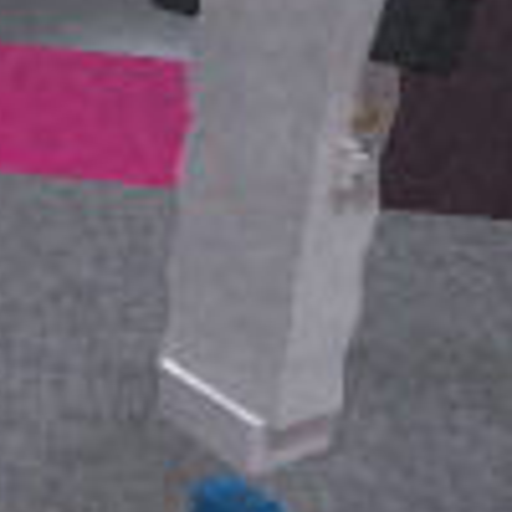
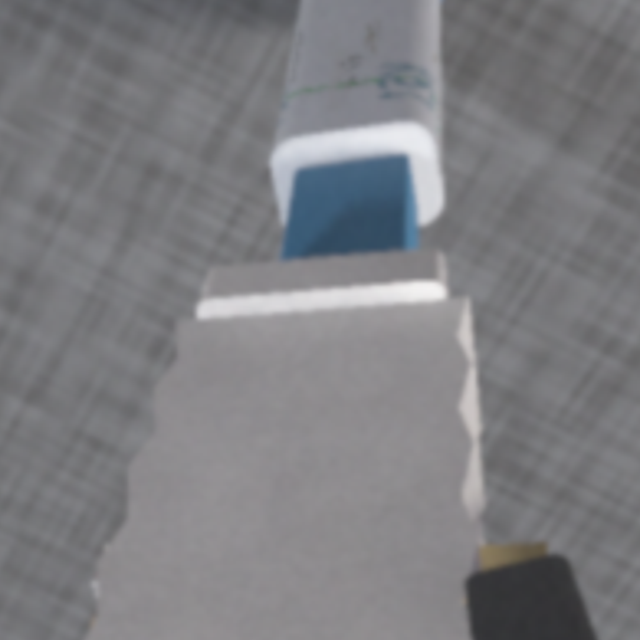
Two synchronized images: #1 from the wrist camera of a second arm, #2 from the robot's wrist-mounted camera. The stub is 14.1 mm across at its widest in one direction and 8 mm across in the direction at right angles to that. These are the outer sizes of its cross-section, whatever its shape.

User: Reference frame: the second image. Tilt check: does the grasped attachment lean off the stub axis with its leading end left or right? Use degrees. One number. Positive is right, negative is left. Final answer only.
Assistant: 1

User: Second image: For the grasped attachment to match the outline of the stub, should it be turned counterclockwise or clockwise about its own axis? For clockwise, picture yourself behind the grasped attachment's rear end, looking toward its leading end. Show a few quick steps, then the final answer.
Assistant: Across its leading end, its midline runs from (217, 346) to (451, 328)
Matched to the stub, that would run from (218, 352) to (450, 322)
So it's rolled about 3° clockwise
Final answer: counterclockwise

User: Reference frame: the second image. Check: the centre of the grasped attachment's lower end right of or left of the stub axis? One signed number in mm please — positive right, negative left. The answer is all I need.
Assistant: -1.1

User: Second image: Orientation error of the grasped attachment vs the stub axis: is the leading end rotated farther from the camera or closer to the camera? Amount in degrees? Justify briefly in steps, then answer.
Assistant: If it were straight, the grasped attachment would be seen about 28° from end-on
It's seen about 23° from end-on
Its rear end leans 28 - 23 = 5° closer to the camera, so its leading end points farther from the camera
Final answer: farther, 5°

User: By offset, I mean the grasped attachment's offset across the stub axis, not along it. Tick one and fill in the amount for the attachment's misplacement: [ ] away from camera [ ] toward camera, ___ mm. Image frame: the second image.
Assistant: Toward camera, 3.4 mm
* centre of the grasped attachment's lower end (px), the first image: (240, 429)
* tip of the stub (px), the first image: (241, 490)
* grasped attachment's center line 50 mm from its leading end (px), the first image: (283, 122)
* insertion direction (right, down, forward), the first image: [-0.09, 0.86, 0.50]
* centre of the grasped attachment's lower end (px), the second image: (333, 337)
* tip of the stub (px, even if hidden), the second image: (345, 311)
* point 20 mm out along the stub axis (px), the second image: (338, 404)
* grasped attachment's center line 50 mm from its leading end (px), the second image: (300, 594)
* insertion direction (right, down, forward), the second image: [0.11, -0.43, 0.90]
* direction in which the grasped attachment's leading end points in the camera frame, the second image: [0.12, -0.35, 0.93]
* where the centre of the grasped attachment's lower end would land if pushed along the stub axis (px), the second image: (338, 281)
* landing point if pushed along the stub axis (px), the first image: (226, 496)
